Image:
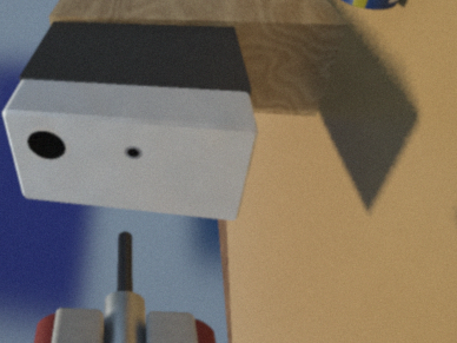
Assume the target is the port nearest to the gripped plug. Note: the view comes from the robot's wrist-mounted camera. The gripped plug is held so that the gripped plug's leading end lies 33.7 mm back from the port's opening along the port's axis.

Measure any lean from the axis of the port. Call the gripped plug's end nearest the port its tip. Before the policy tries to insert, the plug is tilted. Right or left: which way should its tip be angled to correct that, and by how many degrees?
Right, 6 degrees

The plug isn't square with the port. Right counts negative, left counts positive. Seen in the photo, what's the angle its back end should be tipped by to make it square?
6°

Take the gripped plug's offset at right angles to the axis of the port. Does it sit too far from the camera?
No.

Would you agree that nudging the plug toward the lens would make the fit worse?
Yes

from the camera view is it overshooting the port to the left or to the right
to the right

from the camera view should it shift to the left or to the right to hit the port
to the left

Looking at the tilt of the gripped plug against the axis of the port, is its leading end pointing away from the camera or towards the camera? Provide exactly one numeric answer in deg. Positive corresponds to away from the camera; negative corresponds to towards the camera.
2

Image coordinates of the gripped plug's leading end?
[125, 234]

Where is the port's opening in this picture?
[133, 152]

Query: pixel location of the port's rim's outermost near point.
[133, 148]

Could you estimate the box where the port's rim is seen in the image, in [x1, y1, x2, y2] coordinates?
[127, 148, 139, 157]

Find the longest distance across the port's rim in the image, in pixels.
12

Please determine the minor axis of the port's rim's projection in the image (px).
9

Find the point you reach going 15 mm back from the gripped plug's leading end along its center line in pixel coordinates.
[124, 288]

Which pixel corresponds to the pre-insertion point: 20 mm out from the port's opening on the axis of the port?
[126, 198]

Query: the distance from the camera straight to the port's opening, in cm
13.9 cm

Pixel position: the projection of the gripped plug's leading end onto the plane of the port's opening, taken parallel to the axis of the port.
[136, 148]
